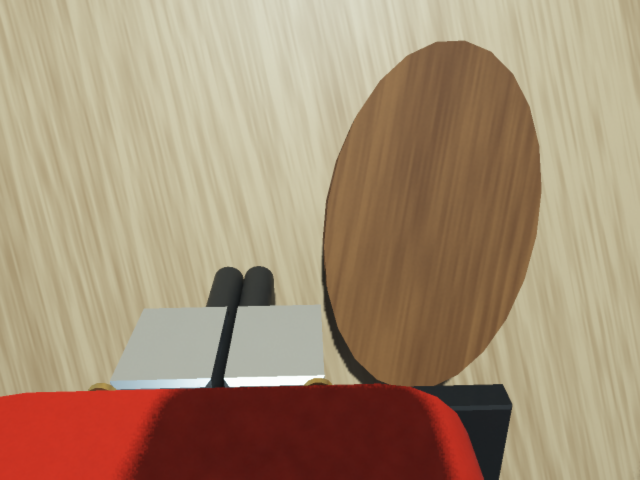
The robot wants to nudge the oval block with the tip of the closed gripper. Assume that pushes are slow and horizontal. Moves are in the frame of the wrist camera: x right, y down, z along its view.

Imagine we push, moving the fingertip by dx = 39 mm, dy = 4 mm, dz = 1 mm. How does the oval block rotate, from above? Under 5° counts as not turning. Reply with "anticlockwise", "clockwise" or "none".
anticlockwise
